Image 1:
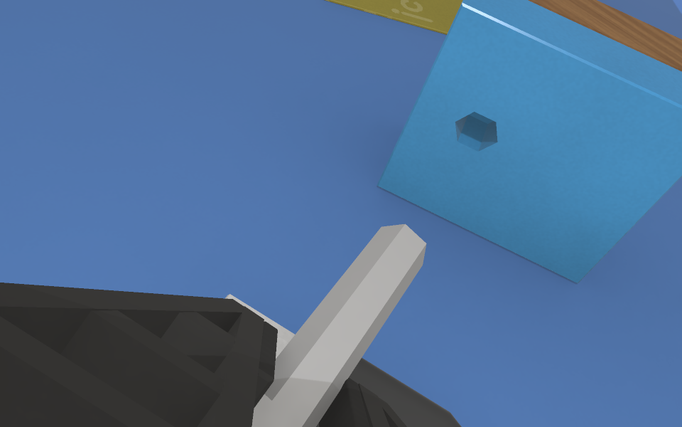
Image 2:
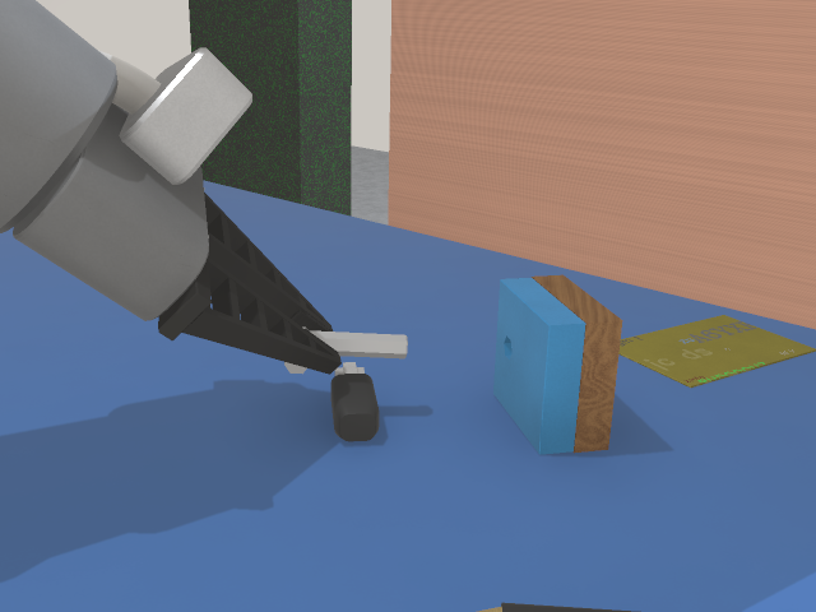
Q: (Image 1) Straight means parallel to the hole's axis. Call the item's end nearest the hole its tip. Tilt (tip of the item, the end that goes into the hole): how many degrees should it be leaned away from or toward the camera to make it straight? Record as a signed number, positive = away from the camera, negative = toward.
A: -4.1°

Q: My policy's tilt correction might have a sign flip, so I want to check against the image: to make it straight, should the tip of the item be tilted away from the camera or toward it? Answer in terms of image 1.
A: The tip should be tilted toward the camera.

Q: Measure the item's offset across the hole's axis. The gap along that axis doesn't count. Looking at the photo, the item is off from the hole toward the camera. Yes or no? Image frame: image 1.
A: Yes

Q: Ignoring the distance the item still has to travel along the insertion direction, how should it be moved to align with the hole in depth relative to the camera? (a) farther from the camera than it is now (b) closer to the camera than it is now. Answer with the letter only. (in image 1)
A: a

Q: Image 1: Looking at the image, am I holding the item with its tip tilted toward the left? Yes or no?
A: No

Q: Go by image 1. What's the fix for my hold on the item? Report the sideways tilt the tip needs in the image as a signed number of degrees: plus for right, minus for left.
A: -8.8°

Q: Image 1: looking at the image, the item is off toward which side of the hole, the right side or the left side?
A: the left side

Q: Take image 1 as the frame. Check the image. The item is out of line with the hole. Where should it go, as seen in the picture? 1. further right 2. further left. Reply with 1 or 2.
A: 1

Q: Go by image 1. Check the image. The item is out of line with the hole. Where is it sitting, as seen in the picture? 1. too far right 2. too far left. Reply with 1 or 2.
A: 2

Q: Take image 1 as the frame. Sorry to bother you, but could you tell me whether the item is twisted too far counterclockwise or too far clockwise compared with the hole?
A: Clockwise
